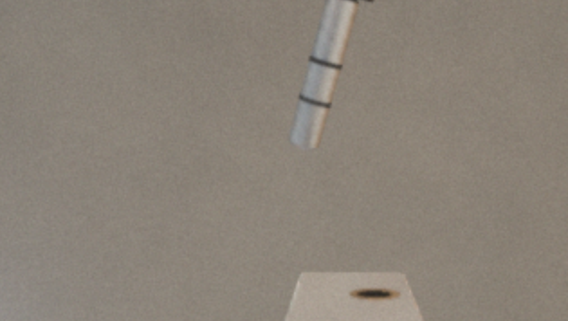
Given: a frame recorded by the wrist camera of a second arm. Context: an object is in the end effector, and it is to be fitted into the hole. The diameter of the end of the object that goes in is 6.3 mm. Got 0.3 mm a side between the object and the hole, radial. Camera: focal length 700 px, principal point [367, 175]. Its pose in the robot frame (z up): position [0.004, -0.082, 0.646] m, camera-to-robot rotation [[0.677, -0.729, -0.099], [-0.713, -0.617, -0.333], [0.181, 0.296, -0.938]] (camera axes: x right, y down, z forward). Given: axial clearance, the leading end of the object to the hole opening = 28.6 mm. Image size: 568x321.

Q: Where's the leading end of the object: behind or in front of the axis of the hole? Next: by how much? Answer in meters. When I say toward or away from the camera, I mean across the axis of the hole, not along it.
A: 0.0006 m behind

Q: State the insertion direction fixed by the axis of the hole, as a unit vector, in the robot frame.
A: [-0.74, -0.63, 0.24]

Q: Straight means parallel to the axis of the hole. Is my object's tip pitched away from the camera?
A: Yes.

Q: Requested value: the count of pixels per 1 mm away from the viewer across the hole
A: 1.2

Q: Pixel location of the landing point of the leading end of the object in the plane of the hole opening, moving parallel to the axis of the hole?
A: [301, 293]

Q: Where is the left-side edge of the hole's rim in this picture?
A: [357, 294]

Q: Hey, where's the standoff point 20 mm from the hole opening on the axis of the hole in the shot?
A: [375, 192]

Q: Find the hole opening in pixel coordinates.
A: [374, 294]

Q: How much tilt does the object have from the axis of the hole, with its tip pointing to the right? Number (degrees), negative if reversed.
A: -15

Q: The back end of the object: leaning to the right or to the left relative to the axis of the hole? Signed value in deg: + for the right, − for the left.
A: +15

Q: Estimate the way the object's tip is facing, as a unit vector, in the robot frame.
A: [-0.89, -0.45, 0.02]

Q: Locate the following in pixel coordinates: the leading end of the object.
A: [302, 147]

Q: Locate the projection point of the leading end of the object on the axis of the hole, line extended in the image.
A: [376, 148]

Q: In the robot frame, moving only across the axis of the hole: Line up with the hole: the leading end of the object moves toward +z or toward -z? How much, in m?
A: 0.0027 m +z
